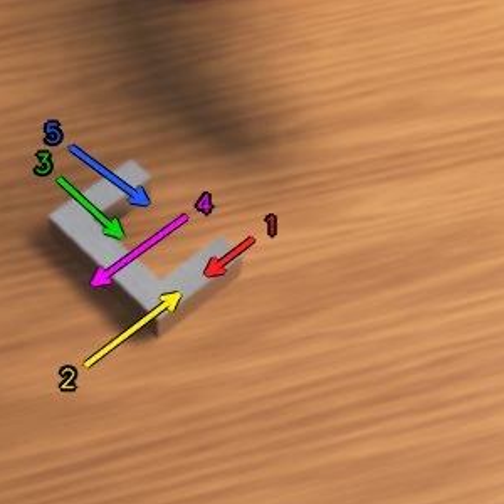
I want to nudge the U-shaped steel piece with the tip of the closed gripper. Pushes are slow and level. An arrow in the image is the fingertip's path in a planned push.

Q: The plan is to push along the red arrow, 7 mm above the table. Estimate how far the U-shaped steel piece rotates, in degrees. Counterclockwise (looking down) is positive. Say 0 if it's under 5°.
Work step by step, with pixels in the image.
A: The push goes from [251, 239] to [207, 273].
In the image, it goes mostly left.
The center of mass is at [134, 252].
The push's line passes below the center of mass.
Pushing left, below the center of mass, turns it clockwise.
Answer: -17
